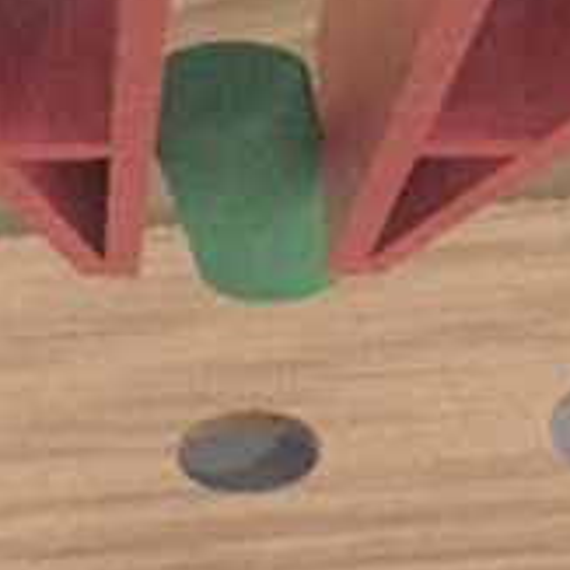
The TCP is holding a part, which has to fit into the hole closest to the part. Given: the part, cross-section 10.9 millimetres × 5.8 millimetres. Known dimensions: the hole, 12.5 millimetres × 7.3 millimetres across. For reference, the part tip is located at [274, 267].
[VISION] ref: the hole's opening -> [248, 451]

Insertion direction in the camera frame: [0.02, 0.37, 0.93]
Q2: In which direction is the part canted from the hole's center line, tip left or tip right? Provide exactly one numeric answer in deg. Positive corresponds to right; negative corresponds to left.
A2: 9.5
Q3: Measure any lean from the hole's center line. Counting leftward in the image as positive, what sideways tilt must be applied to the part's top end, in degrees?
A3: -9.5°
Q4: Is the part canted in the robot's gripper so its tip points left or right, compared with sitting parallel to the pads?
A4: Right
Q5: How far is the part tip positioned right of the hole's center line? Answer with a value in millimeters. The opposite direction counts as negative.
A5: -1.1
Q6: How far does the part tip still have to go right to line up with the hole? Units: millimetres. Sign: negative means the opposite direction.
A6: 1.1
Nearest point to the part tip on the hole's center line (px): [281, 306]
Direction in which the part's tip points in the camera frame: [0.18, 0.38, 0.90]
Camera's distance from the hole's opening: 23.1 cm
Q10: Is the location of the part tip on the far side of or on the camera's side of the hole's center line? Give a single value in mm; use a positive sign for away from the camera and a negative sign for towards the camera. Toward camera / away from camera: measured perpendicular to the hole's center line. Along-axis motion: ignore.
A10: 2.7
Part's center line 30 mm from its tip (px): [226, 101]
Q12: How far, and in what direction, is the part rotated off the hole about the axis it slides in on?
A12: 3.7 degrees clockwise
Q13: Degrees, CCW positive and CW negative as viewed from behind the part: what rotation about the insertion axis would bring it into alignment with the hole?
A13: 3.7°
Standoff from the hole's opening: 40.1 mm
